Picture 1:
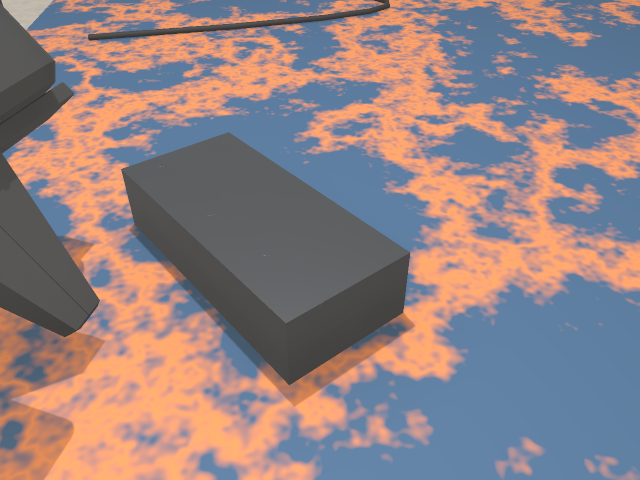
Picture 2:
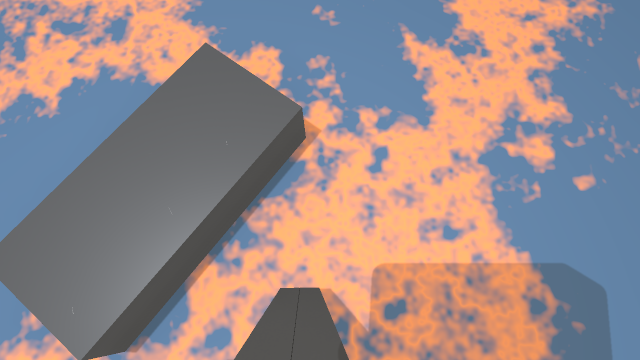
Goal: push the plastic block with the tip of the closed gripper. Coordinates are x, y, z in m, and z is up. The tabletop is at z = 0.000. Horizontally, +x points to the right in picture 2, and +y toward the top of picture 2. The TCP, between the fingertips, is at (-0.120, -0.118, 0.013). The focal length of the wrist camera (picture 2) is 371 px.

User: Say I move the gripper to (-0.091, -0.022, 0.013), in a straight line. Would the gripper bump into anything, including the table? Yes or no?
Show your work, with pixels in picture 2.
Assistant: Path of the gripper's tip: (300, 294) to (366, 76)
Height above the table: 0.013 m to 0.013 m
Nothing is in the way.
Answer: No
